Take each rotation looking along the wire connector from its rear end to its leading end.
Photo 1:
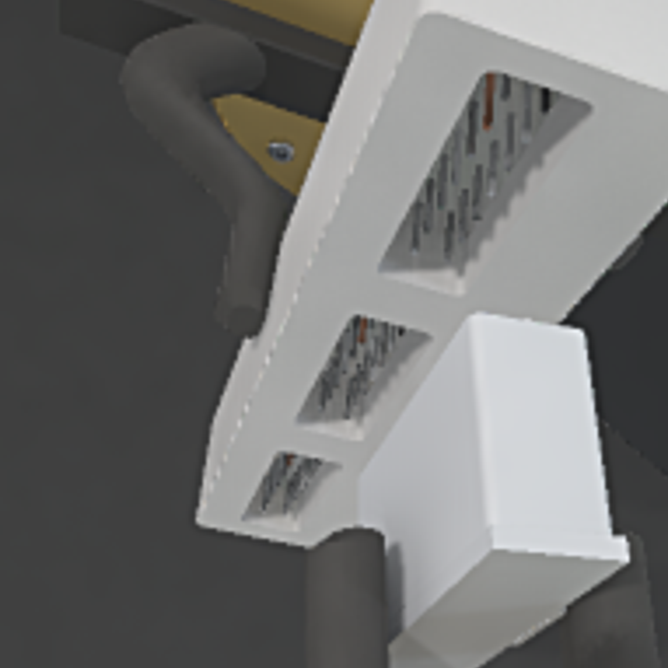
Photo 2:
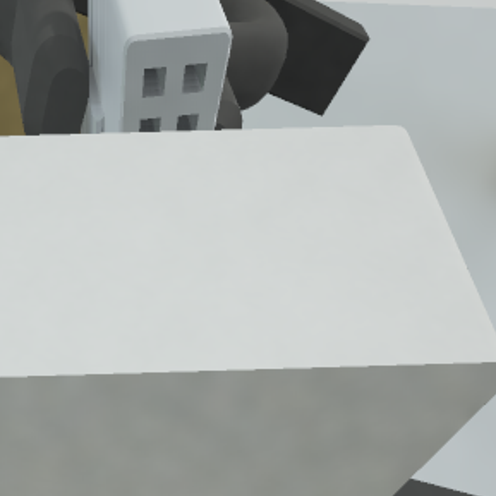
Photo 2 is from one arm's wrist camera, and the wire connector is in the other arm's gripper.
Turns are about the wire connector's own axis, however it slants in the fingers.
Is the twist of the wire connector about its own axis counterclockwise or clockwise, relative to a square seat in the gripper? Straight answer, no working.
Clockwise
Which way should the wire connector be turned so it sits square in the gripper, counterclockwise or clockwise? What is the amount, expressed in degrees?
20 degrees counterclockwise
